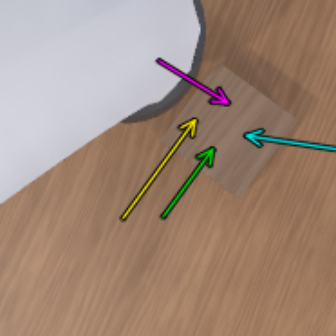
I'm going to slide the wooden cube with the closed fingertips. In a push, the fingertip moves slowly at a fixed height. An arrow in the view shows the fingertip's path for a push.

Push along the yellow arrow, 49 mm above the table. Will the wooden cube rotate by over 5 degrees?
Yes
